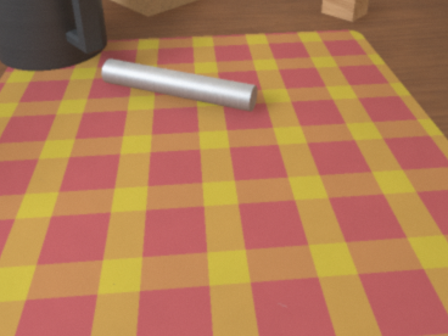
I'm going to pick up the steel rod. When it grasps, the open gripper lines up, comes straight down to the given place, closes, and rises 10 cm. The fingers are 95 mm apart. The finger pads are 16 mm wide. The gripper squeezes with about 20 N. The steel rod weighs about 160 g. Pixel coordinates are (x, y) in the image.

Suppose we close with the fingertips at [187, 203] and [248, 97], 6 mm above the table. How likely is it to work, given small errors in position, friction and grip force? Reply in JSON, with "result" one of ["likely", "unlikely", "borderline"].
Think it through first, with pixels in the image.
Way in: a finger hits the steel rod at [240, 83].
Answer: {"result": "unlikely"}
